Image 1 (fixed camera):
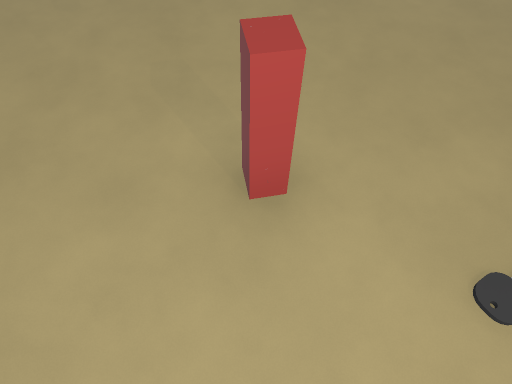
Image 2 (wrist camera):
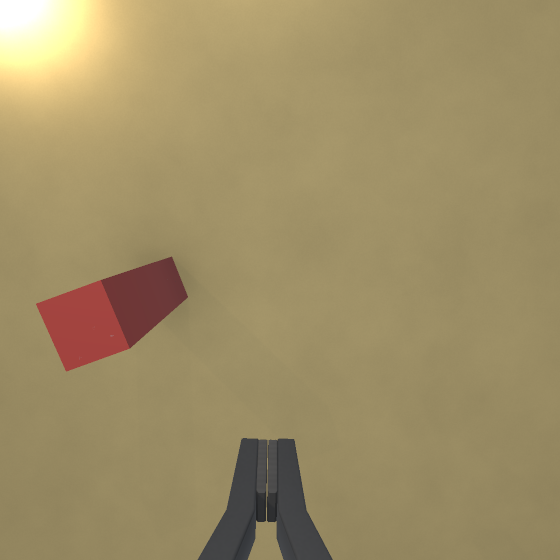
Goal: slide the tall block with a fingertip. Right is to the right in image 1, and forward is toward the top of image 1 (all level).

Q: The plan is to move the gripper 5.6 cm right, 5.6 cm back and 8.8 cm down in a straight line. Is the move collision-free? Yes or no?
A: No
